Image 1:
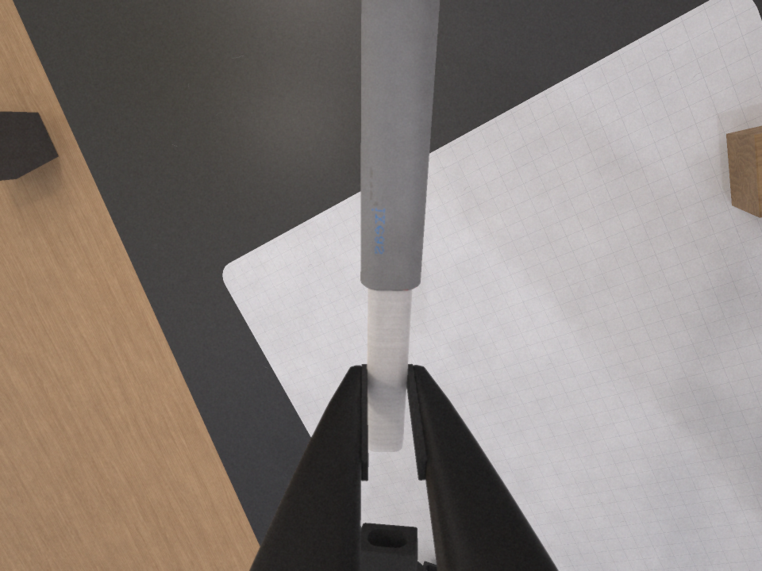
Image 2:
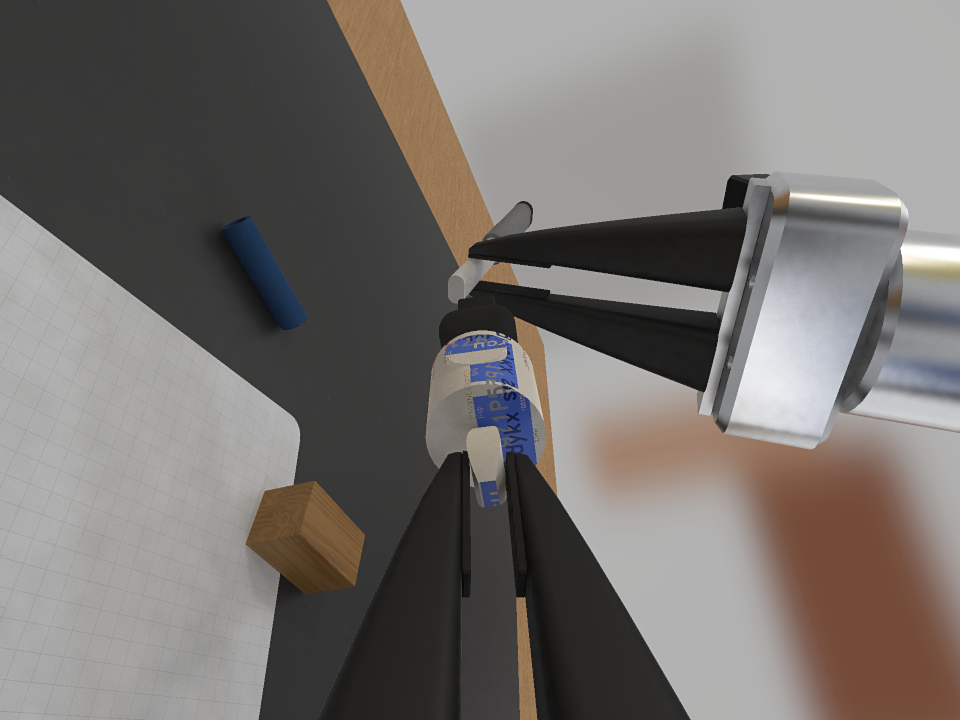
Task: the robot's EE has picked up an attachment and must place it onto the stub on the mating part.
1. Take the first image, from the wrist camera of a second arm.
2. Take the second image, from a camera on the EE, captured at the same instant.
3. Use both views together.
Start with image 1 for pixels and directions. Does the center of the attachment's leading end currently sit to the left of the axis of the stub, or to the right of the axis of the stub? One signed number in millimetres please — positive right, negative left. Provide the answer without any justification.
2.2
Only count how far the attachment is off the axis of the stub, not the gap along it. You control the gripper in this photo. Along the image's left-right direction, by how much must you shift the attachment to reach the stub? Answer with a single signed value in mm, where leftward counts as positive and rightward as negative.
+2.2 mm
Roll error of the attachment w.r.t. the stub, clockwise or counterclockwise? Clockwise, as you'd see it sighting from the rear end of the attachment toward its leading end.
Counterclockwise
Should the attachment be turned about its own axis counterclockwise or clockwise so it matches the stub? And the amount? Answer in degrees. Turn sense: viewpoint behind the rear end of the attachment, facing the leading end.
Clockwise, 10.2°
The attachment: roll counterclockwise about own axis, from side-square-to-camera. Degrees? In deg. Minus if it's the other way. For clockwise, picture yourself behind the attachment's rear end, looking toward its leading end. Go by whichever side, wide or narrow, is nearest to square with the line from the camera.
7.9
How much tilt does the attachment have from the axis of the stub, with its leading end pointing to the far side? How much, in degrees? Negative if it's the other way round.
16.6
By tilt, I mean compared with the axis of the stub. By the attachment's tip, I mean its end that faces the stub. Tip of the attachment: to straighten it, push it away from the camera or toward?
Toward
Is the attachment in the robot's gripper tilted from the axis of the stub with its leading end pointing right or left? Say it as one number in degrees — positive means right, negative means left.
-2.9
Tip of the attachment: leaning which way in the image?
Left
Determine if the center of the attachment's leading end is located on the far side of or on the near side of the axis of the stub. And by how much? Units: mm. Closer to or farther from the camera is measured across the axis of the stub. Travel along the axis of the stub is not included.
Near side, 16.9 mm
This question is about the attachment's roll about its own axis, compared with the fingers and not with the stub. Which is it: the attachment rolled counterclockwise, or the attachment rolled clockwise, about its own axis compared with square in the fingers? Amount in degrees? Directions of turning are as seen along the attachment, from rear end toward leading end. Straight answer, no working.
Counterclockwise, 10.2°
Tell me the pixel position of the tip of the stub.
(384, 444)
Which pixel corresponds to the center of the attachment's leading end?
(387, 538)
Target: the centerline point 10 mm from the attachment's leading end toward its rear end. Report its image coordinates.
(388, 564)
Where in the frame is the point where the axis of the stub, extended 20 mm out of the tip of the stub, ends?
(383, 485)
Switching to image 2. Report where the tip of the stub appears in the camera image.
(456, 289)
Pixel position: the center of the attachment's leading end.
(479, 319)
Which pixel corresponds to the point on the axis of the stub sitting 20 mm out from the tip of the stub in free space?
(440, 306)
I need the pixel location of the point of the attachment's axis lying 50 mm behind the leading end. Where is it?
(483, 389)
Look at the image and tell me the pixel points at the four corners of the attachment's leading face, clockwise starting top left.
(457, 299), (494, 293), (500, 339), (465, 344)
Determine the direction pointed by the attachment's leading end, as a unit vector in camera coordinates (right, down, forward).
[-0.02, -0.49, 0.87]
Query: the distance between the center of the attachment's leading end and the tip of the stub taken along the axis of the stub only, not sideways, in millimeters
24.8 mm
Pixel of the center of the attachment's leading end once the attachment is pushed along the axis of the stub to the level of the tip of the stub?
(495, 297)
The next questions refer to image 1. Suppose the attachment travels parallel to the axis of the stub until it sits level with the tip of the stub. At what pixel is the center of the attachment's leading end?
(390, 486)
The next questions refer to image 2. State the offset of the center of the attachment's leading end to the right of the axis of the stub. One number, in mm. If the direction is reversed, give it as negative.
17.0
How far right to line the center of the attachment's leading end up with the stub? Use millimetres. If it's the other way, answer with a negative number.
-17.0
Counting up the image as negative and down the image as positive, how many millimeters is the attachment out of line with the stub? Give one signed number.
+1.6 mm
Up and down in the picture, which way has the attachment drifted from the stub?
Down
